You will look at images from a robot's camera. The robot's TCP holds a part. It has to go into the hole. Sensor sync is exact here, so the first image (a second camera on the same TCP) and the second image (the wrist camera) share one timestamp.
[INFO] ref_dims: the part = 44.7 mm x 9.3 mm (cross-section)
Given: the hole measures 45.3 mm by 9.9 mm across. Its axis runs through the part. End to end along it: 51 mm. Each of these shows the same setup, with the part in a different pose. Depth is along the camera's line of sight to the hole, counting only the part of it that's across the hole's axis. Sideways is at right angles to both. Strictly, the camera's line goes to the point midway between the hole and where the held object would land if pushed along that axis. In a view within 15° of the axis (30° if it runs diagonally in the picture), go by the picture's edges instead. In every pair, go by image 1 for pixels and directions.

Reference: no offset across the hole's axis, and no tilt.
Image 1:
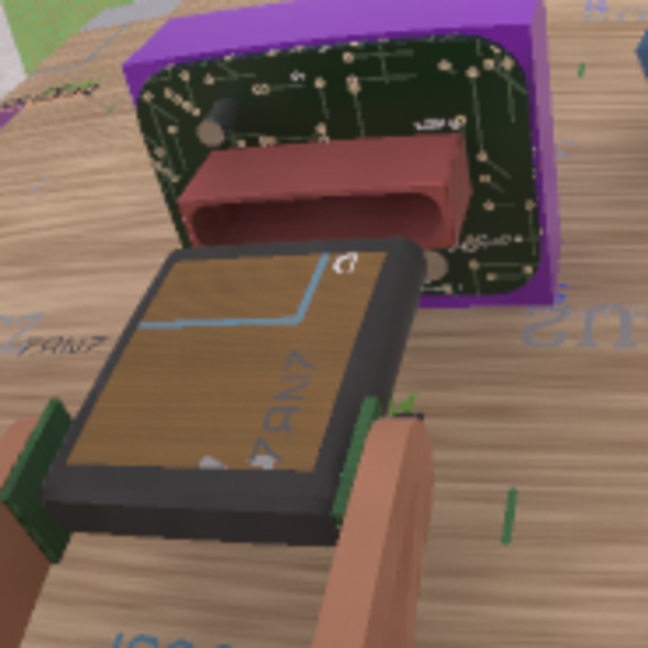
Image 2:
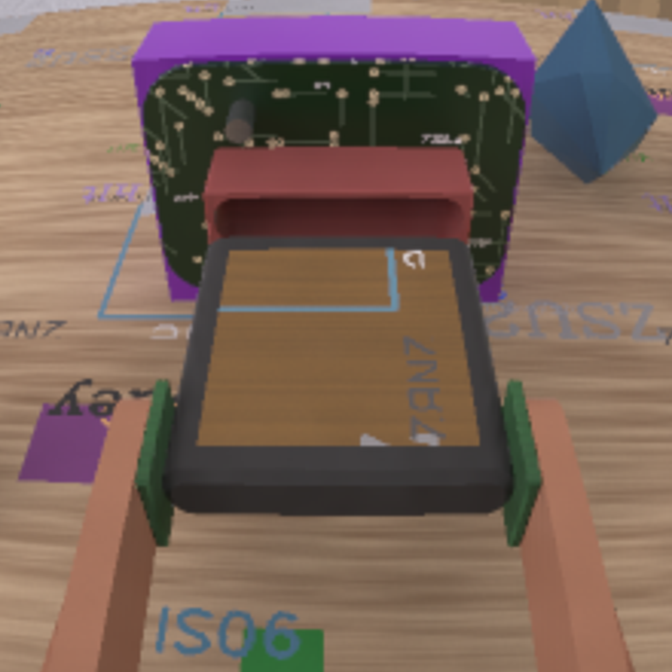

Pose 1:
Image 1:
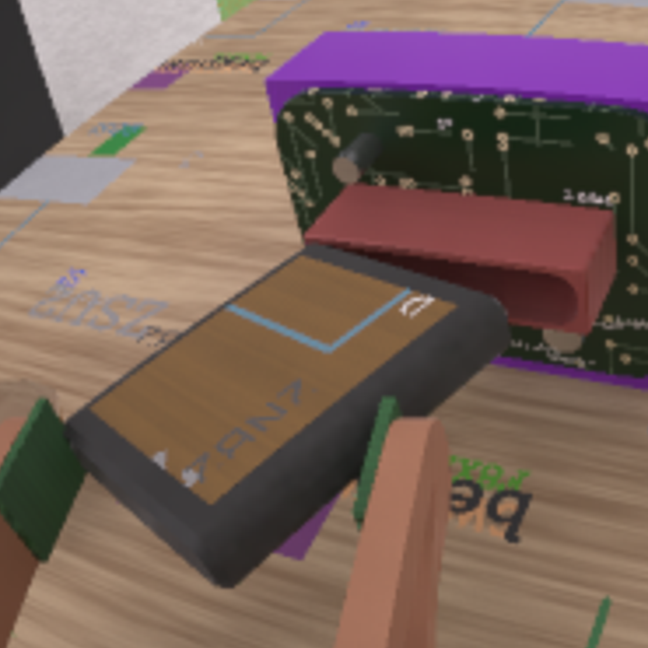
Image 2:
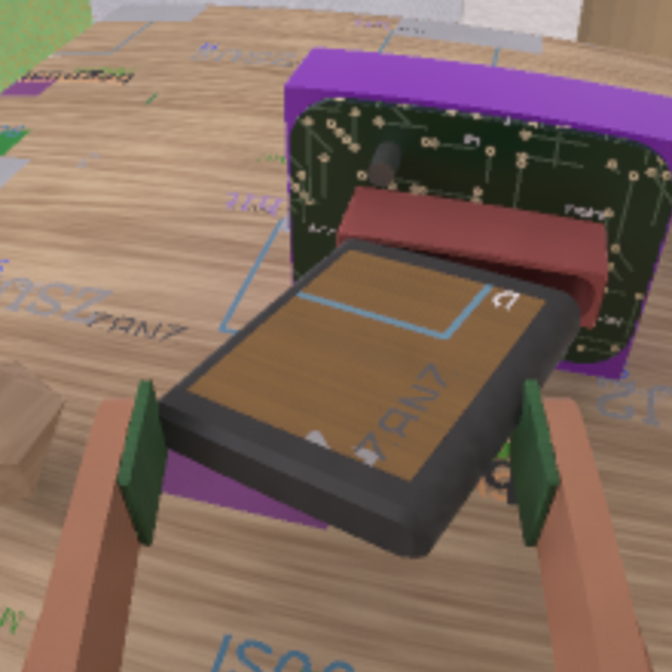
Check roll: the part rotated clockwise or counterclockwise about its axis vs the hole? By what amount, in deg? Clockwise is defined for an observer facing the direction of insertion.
8.2 degrees counterclockwise
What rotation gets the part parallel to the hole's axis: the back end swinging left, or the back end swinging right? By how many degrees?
17.3 degrees right
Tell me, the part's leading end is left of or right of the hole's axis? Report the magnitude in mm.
4.2 mm left
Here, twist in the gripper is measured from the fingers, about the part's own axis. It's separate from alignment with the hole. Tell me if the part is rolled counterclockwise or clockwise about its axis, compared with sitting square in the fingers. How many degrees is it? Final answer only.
7.6 degrees counterclockwise

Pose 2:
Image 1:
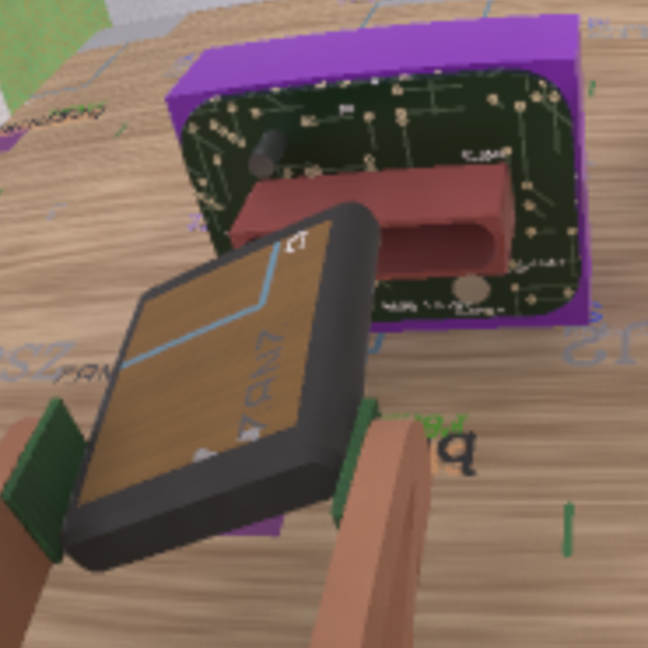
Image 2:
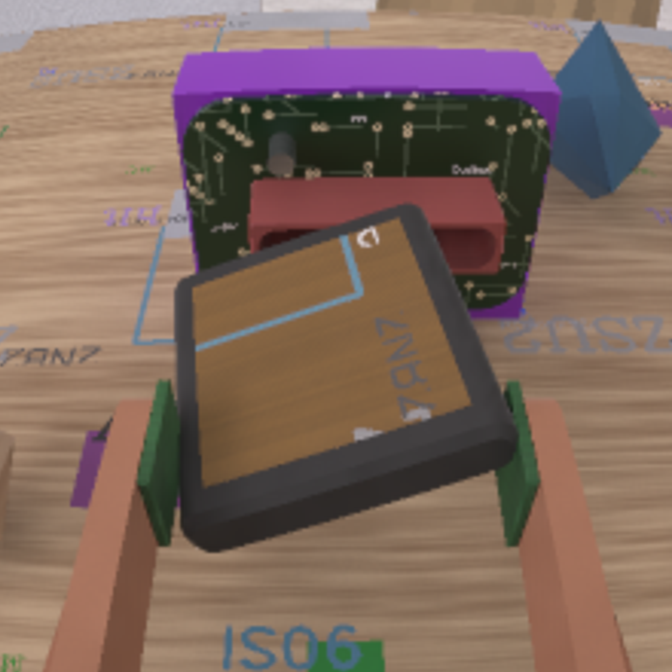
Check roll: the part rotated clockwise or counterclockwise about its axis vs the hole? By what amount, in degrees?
15.9 degrees counterclockwise
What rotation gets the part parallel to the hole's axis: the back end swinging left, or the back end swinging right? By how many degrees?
6.2 degrees left
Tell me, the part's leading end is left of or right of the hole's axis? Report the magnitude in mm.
16.6 mm left
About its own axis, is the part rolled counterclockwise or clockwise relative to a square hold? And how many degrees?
15.9 degrees counterclockwise

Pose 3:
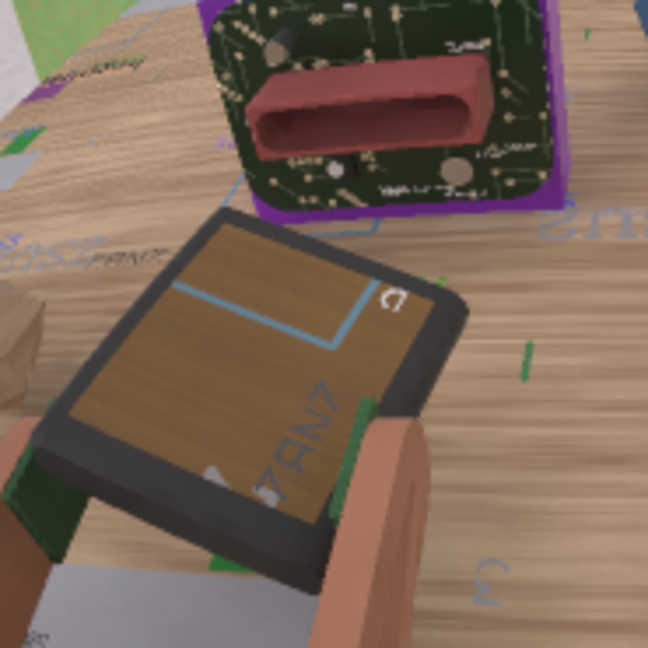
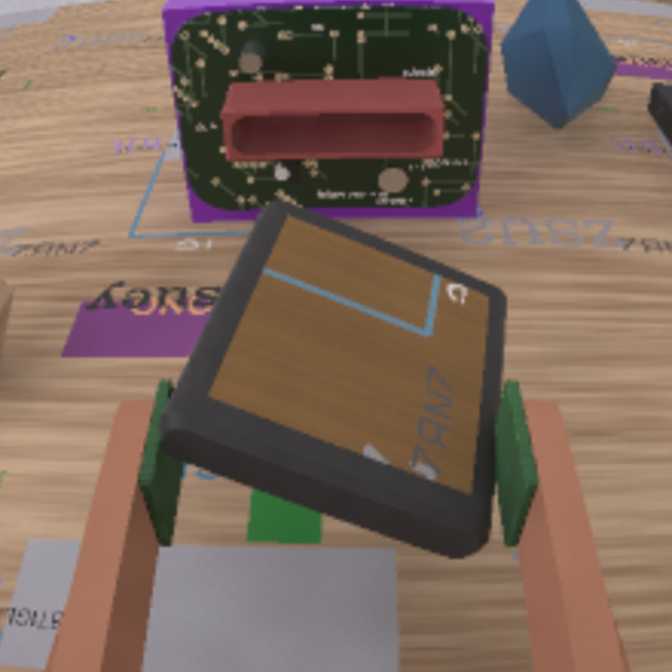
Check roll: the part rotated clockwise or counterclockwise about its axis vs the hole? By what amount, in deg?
19.9 degrees clockwise
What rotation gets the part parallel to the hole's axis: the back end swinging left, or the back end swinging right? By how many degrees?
9.1 degrees right
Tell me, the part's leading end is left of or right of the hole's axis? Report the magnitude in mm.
7.6 mm right
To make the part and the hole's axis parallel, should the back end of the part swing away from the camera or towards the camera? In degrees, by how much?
6.4 degrees towards
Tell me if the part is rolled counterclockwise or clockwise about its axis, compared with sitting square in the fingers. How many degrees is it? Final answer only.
18.7 degrees clockwise

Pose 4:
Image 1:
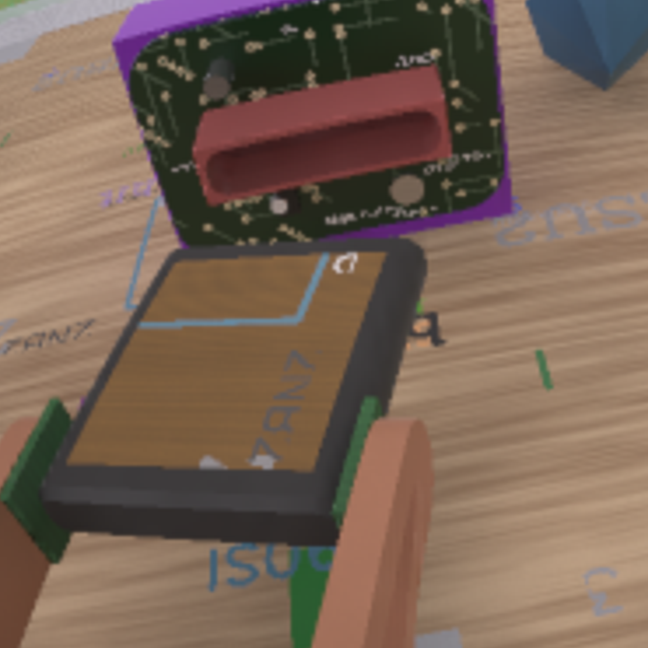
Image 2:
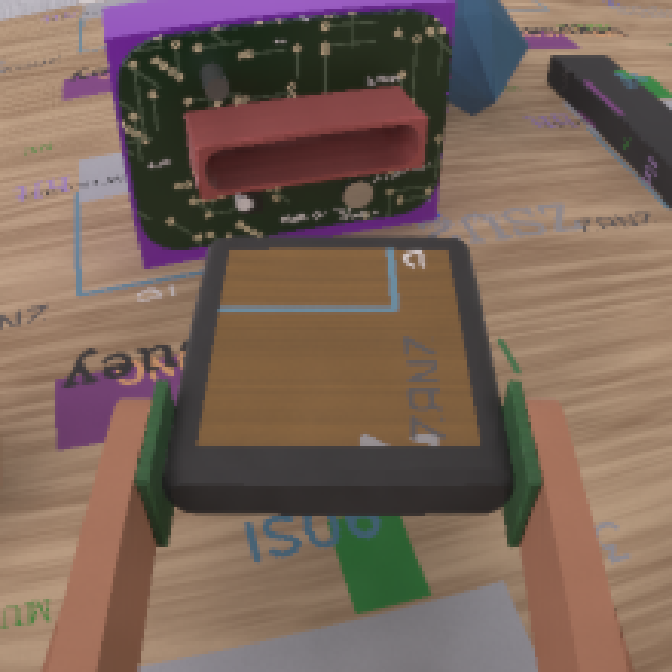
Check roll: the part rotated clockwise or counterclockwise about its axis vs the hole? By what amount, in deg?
0.5 degrees counterclockwise
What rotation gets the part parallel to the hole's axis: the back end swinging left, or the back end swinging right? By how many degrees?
15.8 degrees right
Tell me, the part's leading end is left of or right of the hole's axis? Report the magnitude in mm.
4.4 mm left
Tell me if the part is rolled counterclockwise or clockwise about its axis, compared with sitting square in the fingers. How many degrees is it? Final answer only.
0.0 degrees
